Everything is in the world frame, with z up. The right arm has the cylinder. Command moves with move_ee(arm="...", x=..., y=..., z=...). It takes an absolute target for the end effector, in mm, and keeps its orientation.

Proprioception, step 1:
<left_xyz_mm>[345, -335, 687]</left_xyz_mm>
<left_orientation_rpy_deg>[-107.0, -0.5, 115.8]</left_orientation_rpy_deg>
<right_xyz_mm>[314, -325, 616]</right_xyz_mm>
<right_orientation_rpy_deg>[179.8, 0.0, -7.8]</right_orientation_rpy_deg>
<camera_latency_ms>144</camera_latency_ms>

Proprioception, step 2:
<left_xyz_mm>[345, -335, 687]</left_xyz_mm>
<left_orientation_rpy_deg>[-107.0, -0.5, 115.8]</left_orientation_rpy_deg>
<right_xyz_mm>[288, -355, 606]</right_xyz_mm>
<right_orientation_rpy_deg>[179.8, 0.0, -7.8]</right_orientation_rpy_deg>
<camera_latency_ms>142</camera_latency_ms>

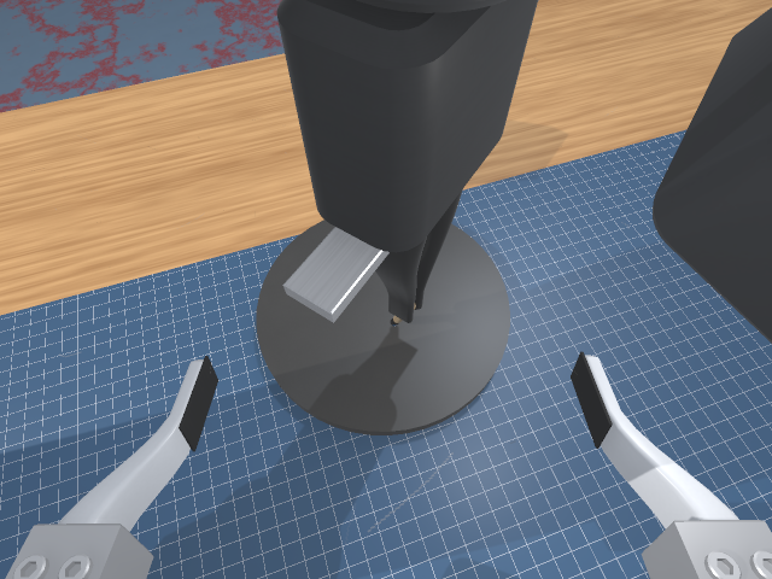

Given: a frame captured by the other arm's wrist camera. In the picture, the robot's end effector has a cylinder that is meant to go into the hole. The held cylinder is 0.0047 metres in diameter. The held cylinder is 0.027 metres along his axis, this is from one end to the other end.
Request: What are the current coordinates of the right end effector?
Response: [288, -355, 606]

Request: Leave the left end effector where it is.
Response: move_ee(arm="left", x=345, y=-335, z=687)

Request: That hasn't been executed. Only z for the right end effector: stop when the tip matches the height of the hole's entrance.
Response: move_ee(arm="right", x=288, y=-355, z=600)

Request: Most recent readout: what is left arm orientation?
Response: [-107.0, -0.5, 115.8]
